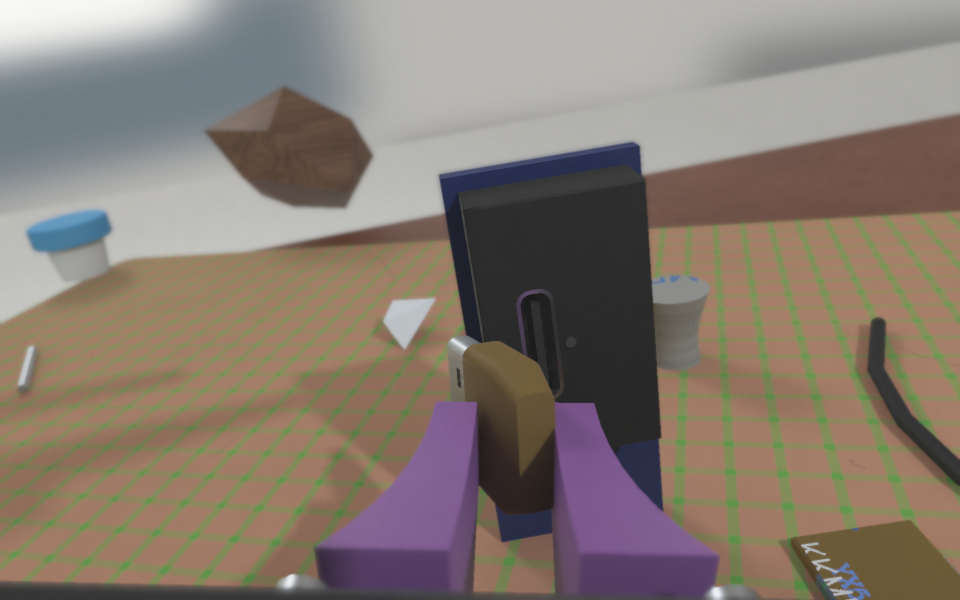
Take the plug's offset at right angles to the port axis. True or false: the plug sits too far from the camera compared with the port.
True

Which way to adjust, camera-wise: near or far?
Near.

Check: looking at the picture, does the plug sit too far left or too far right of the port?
Too far left

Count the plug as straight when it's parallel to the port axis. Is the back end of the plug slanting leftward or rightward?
It slants rightward.

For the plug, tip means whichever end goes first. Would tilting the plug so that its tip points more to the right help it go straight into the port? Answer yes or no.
yes

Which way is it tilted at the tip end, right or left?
left

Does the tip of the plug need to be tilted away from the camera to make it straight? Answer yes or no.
no

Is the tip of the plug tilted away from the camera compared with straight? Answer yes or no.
yes

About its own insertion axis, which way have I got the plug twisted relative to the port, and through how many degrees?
Clockwise, through 7 degrees.

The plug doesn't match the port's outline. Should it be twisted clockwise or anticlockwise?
anticlockwise

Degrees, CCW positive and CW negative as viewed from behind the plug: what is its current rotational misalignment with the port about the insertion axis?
-7°
